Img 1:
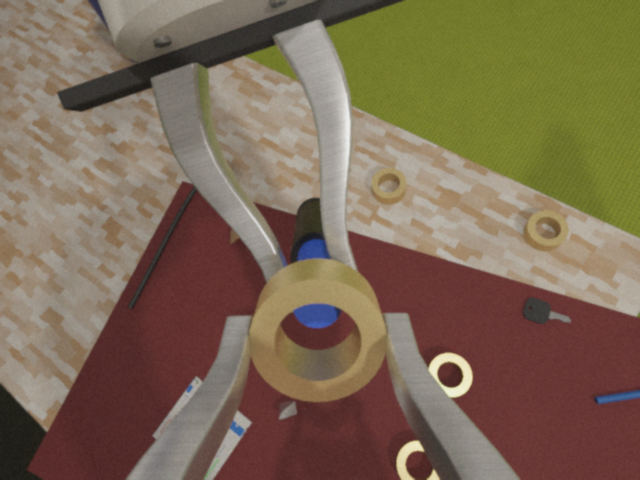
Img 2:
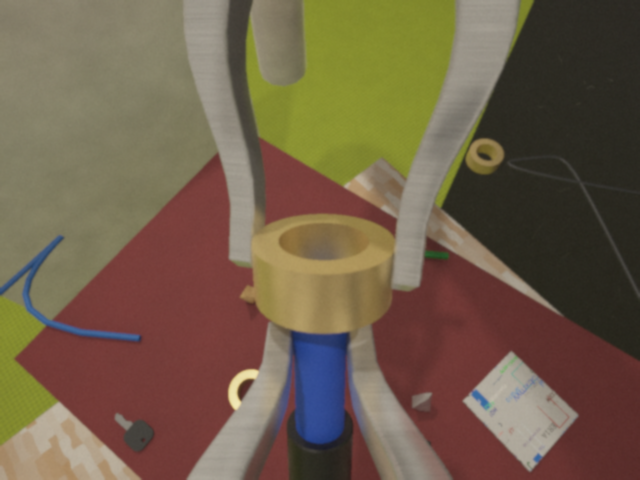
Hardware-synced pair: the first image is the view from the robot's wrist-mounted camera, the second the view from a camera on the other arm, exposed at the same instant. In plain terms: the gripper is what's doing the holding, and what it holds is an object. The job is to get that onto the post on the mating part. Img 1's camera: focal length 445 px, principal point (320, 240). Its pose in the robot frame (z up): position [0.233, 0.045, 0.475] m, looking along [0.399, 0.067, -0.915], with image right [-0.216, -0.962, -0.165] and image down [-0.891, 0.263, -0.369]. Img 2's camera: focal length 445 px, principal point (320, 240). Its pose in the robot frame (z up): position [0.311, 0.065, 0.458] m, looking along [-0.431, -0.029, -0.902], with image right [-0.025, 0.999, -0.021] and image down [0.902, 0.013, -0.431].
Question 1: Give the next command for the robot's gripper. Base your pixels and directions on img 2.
Move the object 3.4 mm toward the camera. Then slide it straight on.
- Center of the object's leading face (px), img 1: (317, 315)
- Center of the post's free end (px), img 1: (317, 305)
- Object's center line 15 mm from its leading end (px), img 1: (317, 339)
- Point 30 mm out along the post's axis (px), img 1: (318, 355)
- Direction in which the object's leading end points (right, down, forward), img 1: [-0.01, -0.29, 0.96]
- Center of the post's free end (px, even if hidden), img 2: (320, 300)
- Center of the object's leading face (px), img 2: (323, 293)
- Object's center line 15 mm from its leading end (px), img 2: (323, 247)
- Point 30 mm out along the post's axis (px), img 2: (320, 201)
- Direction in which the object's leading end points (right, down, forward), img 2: [0.00, 0.91, 0.41]
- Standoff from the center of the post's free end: 0.2 mm
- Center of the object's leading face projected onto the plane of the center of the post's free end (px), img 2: (323, 294)
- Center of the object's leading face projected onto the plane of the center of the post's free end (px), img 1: (317, 315)
